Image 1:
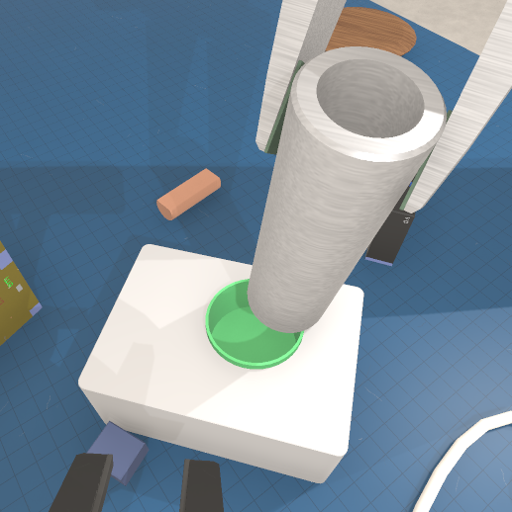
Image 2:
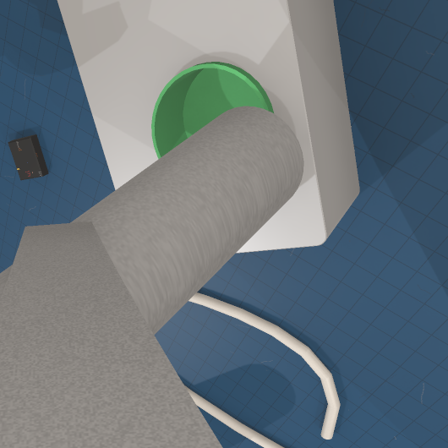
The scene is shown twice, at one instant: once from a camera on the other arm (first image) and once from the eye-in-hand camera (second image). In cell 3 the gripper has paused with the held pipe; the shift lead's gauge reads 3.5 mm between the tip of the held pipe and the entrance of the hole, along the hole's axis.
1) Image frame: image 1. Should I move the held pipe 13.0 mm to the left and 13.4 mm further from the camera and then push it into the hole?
Not yet. That move goes the wrong way. Swing the held pipe's back end 5° to the left and 9° further from the camera, pivoting on its leading end. Shift the held pipe 13.0 mm to the left and 13.4 mm nearer to the camera. Then guide it straight in.
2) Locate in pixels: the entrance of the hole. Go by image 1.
(255, 319)
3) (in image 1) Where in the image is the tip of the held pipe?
(286, 294)
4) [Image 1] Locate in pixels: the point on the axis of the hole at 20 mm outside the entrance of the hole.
(257, 295)
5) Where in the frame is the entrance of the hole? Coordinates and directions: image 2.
(208, 133)
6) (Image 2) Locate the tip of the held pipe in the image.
(250, 161)
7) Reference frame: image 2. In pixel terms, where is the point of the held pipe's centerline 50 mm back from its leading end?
(168, 230)
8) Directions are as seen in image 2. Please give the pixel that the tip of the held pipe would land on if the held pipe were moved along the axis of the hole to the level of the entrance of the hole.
(254, 158)
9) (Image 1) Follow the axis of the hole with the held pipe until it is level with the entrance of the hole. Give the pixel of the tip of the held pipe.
(286, 298)
